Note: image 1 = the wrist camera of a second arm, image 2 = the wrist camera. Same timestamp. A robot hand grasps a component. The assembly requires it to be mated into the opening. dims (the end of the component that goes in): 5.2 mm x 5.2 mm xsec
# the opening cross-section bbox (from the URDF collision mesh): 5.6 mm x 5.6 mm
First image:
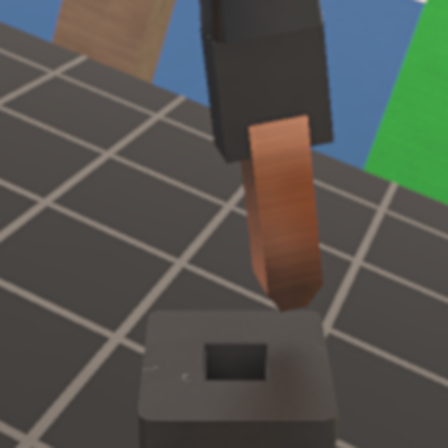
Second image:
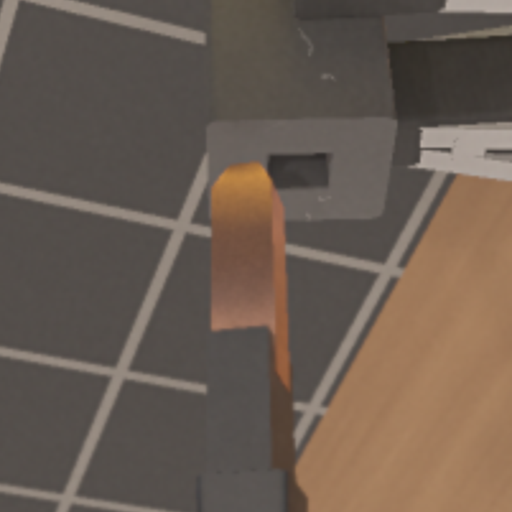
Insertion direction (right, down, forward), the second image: [-0.03, -0.78, 0.63]
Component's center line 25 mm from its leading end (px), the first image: [263, 46]
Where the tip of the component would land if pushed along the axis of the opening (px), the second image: [246, 141]
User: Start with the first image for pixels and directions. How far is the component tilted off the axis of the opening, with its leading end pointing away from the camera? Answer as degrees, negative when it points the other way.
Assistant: 0
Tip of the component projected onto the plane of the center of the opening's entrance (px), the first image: [289, 330]
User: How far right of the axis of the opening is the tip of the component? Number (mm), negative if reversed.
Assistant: 5
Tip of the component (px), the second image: [247, 169]
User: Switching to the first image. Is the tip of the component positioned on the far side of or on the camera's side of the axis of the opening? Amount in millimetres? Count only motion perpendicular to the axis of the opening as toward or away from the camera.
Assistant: Far side, 5 mm
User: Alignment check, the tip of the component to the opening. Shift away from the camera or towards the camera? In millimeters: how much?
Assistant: Towards, 5 mm
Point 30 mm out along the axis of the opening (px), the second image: [320, 499]
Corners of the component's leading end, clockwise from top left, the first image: [273, 299], [299, 293], [307, 306], [281, 312]
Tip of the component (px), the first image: [290, 302]
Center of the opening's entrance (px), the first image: [236, 360]
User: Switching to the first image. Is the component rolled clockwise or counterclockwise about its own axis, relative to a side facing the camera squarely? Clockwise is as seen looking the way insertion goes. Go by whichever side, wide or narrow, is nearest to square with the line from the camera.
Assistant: Counterclockwise
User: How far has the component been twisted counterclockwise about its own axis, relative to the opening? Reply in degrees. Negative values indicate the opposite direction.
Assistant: 13
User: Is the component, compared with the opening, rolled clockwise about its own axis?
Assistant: No
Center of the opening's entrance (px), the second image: [298, 172]
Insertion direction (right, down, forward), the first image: [0.00, 0.95, 0.30]
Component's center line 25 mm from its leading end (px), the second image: [252, 461]
